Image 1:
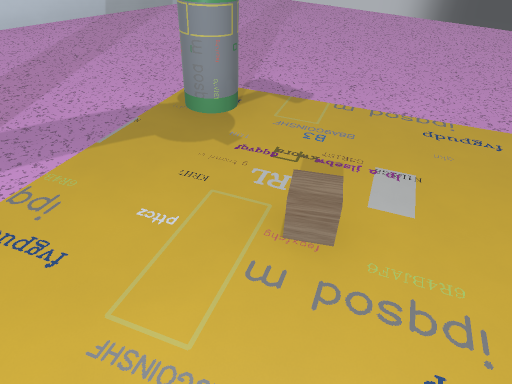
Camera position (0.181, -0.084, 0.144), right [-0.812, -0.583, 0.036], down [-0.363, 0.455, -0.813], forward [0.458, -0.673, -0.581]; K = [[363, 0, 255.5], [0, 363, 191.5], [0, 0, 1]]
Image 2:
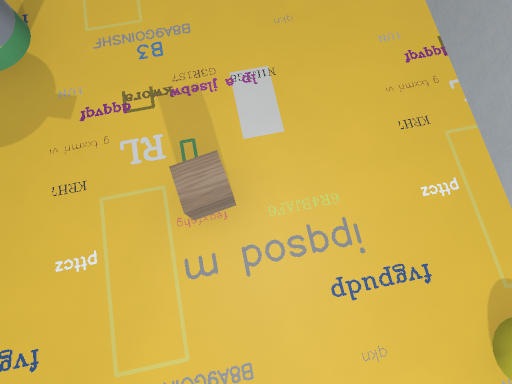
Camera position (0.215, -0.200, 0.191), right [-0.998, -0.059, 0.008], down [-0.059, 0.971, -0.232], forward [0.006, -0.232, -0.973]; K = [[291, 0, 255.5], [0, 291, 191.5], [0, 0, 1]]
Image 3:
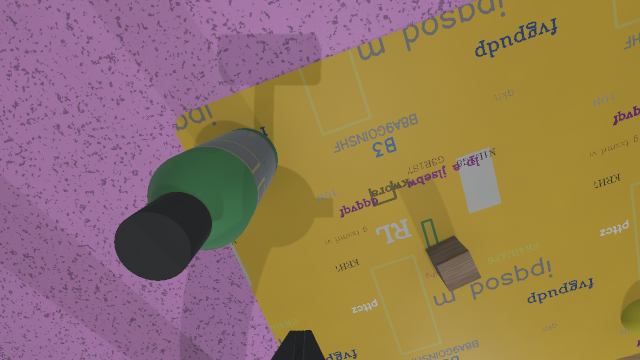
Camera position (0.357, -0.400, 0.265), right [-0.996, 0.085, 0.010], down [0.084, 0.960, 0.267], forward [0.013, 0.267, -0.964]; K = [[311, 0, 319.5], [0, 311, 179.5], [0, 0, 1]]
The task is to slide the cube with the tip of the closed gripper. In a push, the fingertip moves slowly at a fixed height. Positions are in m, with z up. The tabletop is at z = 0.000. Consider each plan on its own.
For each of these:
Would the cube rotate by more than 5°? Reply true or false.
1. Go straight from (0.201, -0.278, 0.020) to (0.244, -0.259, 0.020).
true
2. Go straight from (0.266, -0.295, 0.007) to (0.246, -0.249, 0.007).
true
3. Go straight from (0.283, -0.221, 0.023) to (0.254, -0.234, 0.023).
true
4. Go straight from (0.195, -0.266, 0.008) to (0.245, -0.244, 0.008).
false
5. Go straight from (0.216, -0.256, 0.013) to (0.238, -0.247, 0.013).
false
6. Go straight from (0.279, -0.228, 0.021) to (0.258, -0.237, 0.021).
false
